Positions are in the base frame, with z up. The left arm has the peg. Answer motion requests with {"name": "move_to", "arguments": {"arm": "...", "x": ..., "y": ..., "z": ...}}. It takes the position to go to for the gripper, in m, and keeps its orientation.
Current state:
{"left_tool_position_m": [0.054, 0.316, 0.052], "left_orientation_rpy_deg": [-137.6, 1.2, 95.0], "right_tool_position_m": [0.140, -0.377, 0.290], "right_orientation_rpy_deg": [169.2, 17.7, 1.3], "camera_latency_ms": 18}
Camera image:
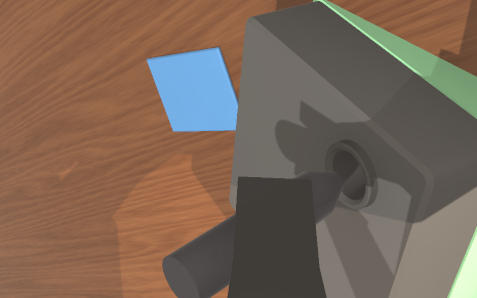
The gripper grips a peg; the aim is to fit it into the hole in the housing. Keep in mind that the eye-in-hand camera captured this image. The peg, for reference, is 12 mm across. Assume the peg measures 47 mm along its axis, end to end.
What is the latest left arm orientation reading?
[-137.6, 1.2, 95.0]

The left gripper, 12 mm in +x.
{"name": "move_to", "arguments": {"arm": "left", "x": 0.066, "y": 0.316, "z": 0.052}}
